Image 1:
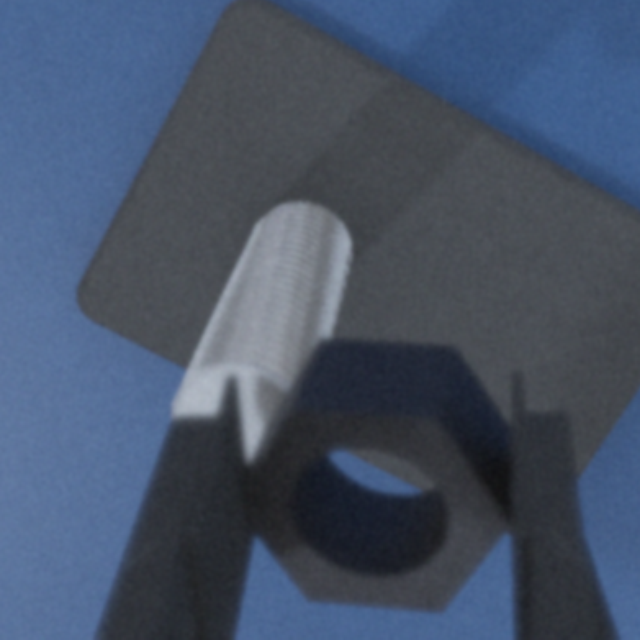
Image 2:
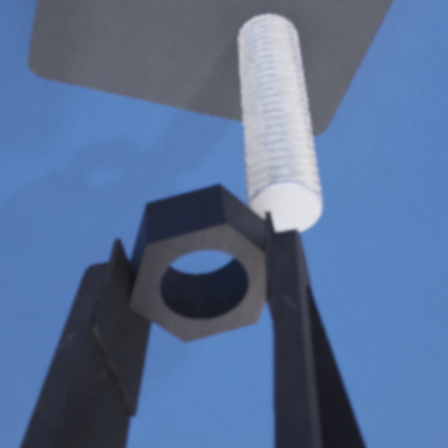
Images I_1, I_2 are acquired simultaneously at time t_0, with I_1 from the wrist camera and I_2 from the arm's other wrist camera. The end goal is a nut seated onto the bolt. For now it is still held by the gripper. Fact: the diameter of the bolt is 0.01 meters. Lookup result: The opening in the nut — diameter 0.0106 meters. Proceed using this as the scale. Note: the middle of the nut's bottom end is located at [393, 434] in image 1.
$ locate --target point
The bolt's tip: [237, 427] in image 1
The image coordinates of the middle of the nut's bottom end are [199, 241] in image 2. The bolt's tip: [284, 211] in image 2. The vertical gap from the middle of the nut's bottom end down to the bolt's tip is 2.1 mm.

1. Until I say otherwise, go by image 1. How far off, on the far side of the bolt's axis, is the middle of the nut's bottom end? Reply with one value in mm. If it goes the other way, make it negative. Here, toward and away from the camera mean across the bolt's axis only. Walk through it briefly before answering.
Image 1: leading end at [393, 434], bolt at [237, 427]
Image 2: leading end at [199, 241], bolt at [284, 211]
Let g be the gap along the axis, d the offset away from image 1's camera, and s the offset to the right in image 1
s ≈ 10.8 mm
In image 1 it looks -2.9 mm out along the axis: 0.48 g + 0.87 d - 0.1 s = -2.9
In image 2 it looks 2.8 mm out along the axis: 0.74 g - 0.66 d - 0.09 s = 2.8
Solving: g = 2.2 mm, d = -3.3 mm
Answer: -3.3
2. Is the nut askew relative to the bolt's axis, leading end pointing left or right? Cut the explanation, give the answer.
right
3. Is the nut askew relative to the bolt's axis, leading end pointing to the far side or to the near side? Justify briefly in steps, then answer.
If it were straight, the nut would be seen about 27° from end-on
It's seen about 39° from end-on
Its tail end leans 39 - 27 = 12° to the far side, so its leading end points to the near side
Answer: near side
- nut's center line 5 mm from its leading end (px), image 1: [379, 480]
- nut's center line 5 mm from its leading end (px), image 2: [202, 266]
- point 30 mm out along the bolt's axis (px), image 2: [307, 439]
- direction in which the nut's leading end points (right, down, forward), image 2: [-0.15, -0.49, 0.86]
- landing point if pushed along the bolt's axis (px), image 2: [199, 228]
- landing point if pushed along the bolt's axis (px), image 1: [395, 421]
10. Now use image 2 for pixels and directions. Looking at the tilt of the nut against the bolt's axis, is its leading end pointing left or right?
left
